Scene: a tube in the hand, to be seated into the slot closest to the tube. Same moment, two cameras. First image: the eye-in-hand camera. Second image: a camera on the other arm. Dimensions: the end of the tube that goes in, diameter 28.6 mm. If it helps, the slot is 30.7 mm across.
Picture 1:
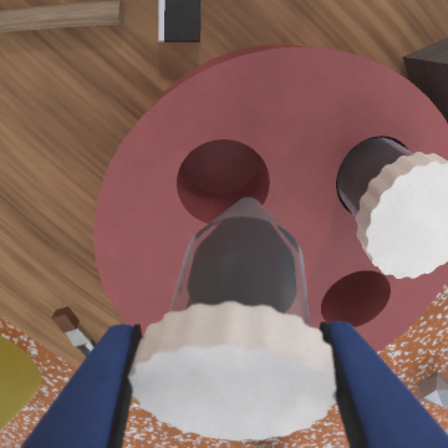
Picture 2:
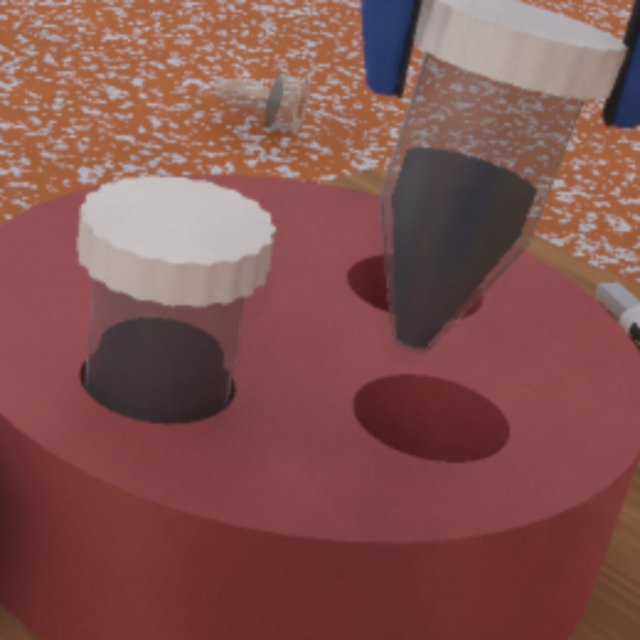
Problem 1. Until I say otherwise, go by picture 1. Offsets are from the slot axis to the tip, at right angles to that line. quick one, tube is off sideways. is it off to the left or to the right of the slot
to the right
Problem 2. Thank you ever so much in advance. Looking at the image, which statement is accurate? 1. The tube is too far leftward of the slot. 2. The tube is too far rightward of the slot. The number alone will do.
2
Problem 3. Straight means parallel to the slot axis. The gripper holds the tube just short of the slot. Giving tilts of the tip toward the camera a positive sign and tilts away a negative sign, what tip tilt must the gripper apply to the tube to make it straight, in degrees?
-7°
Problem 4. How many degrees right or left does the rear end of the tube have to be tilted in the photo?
8° right.
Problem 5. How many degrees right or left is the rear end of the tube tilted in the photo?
8° left.
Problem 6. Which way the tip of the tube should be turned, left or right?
It should be turned to the left.
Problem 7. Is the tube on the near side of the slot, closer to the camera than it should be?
No
